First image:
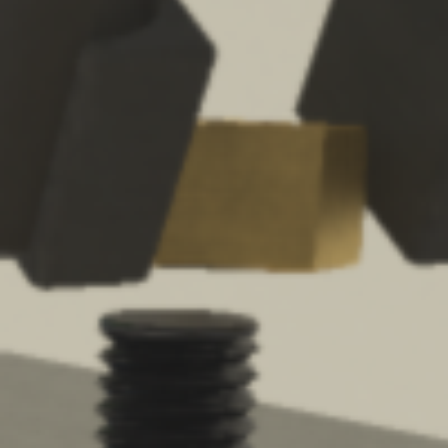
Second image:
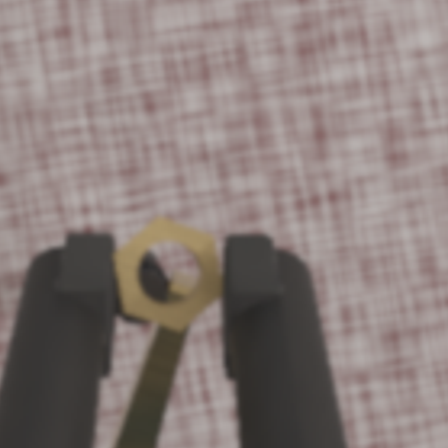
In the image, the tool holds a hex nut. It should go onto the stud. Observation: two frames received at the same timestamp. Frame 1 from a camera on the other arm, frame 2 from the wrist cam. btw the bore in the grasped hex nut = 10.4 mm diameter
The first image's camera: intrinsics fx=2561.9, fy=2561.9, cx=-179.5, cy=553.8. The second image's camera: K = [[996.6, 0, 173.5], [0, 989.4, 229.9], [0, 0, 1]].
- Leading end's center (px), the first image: [211, 260]
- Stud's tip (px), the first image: [179, 317]
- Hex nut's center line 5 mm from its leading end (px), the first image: [217, 178]
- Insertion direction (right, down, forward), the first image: [-0.01, 0.98, 0.22]
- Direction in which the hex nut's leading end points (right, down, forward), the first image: [-0.04, 0.98, 0.19]
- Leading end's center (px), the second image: [166, 272]
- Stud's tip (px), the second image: [139, 297]
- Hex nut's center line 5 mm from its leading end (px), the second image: [168, 273]
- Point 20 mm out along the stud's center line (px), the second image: [139, 306]
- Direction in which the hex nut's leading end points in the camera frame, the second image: [-0.07, 0.01, 1.00]
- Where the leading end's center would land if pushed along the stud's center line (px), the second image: [166, 271]
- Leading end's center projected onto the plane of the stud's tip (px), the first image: [209, 306]
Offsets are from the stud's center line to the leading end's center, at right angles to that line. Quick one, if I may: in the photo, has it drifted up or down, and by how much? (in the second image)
Up, 4.3 mm
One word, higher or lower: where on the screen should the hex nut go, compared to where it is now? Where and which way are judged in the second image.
lower
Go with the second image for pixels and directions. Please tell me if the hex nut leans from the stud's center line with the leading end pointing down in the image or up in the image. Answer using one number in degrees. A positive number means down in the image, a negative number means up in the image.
1
